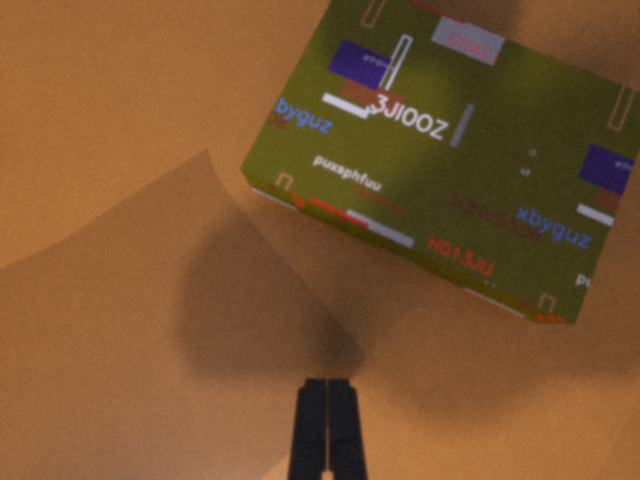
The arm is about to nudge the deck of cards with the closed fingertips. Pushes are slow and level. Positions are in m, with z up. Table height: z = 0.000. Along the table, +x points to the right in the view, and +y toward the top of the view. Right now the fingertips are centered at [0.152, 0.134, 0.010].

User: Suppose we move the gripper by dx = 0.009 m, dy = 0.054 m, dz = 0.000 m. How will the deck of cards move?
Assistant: It slides, and turns clockwise by about 15° (seen from above).

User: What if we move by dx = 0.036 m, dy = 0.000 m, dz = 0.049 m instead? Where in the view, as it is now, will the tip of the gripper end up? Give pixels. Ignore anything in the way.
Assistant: [605, 466]
